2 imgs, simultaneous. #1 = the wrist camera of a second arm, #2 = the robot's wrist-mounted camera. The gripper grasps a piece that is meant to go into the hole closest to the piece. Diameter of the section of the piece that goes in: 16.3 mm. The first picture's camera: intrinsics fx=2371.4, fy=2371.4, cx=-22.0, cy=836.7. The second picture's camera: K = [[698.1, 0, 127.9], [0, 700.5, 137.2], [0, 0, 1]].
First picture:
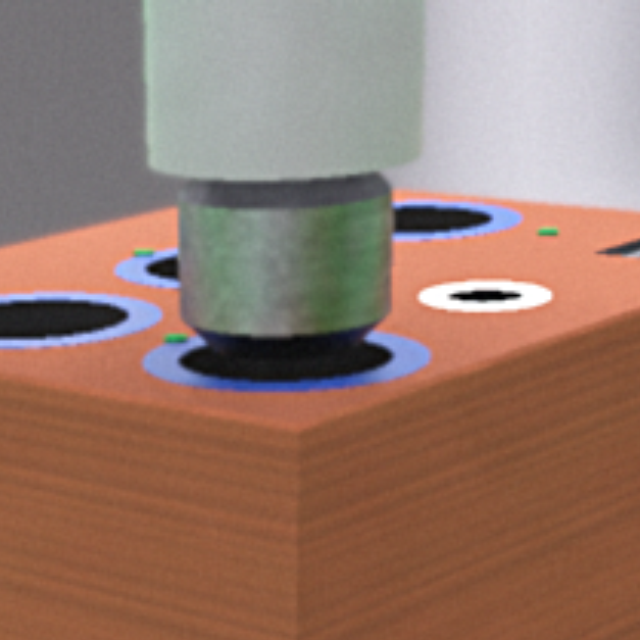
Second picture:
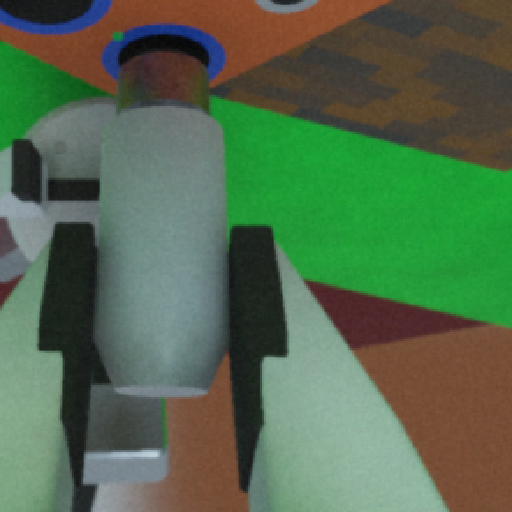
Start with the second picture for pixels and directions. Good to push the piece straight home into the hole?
Yes. It's lined up and straight, so guide it straight in.

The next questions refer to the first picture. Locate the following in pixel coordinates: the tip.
(285, 343)

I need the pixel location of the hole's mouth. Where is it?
(285, 358)

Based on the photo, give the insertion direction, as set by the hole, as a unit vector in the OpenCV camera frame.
[0.05, 0.91, 0.41]

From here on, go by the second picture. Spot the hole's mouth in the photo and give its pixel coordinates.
(163, 60)

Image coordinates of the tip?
(163, 66)

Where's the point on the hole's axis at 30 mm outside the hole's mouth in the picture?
(163, 217)

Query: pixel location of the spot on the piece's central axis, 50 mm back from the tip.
(161, 352)

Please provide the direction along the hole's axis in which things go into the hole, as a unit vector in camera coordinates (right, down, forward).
[0.02, -0.89, 0.45]

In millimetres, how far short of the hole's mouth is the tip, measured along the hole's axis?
1 mm

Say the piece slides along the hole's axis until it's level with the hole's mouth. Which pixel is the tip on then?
(163, 60)

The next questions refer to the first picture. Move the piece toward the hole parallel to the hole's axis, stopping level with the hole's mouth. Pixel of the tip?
(285, 358)
